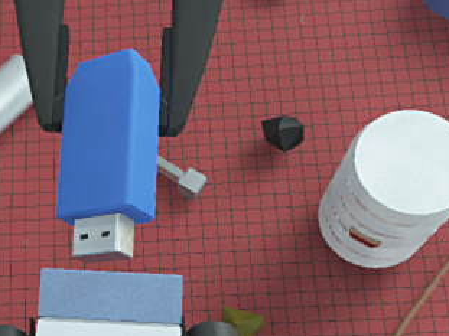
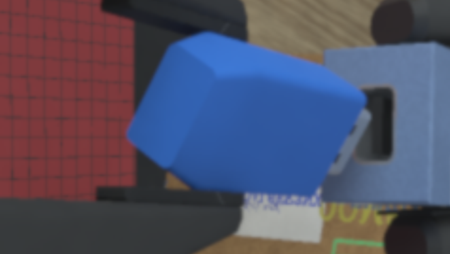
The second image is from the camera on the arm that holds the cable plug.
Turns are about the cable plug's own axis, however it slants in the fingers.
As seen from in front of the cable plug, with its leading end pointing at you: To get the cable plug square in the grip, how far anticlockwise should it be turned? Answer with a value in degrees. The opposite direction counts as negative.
-32

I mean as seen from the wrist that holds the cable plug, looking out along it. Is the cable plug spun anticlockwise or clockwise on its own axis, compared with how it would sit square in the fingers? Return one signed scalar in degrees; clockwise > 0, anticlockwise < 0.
32
